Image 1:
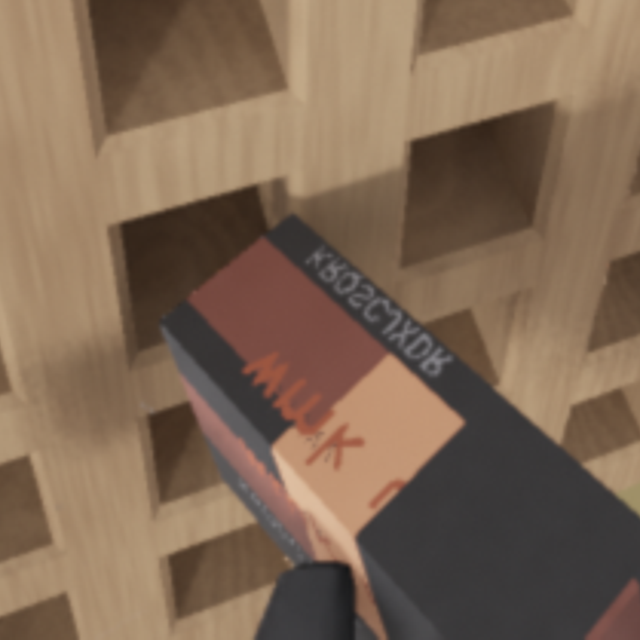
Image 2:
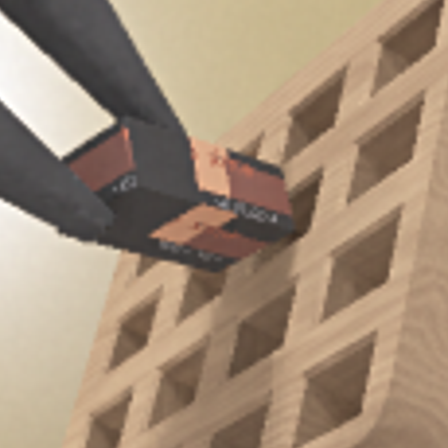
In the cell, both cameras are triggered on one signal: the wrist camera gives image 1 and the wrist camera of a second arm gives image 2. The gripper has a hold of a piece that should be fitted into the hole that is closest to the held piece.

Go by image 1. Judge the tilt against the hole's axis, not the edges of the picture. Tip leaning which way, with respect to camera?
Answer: Away from the camera.
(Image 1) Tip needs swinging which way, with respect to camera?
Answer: Toward the camera.
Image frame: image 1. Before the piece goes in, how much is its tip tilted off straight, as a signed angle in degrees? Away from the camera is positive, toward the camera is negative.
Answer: +14°
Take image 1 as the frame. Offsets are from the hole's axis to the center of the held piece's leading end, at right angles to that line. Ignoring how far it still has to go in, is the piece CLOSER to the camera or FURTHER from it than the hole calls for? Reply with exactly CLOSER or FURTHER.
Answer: FURTHER
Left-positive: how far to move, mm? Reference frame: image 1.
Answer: 2 mm
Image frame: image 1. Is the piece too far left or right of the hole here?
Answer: right
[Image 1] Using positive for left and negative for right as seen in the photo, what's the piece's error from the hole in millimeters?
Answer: -2 mm
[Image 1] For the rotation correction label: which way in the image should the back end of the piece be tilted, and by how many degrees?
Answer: Left, 23°
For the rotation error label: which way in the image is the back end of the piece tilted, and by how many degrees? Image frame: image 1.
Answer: Right, 23°
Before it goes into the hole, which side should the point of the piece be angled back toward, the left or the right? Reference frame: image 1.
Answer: It should be angled back toward the right.
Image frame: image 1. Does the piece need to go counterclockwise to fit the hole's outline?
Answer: No
